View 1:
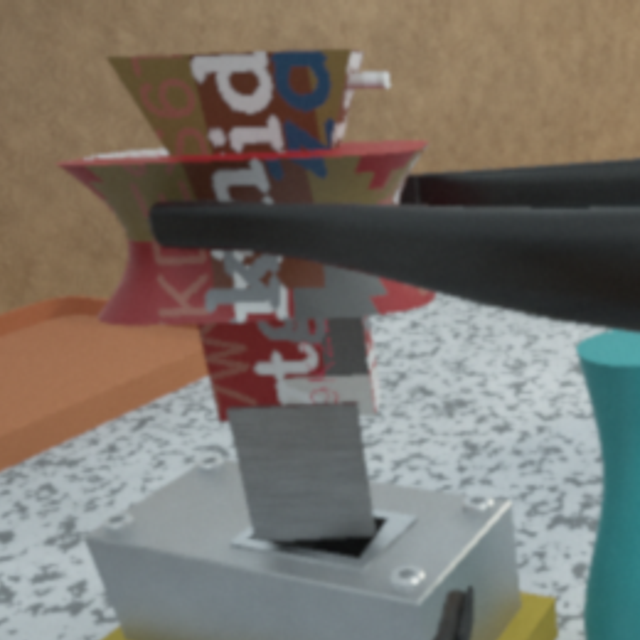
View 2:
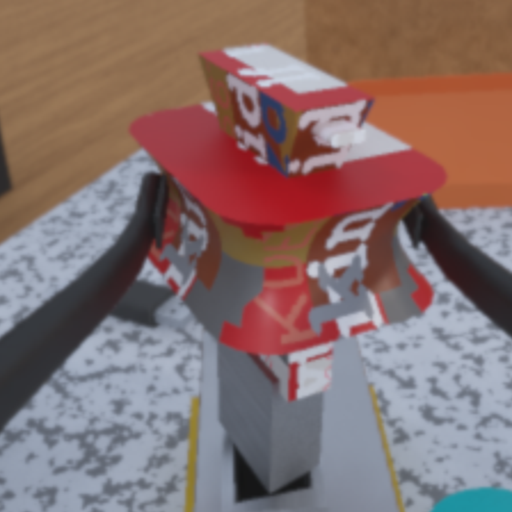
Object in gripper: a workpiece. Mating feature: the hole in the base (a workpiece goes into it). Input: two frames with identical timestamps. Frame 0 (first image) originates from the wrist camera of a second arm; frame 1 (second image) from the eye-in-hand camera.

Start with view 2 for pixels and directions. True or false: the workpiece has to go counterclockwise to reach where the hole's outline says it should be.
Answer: False.
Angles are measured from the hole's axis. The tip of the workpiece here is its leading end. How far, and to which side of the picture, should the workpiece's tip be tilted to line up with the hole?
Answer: 5° to the right
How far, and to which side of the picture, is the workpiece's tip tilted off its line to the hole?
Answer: 5° to the left
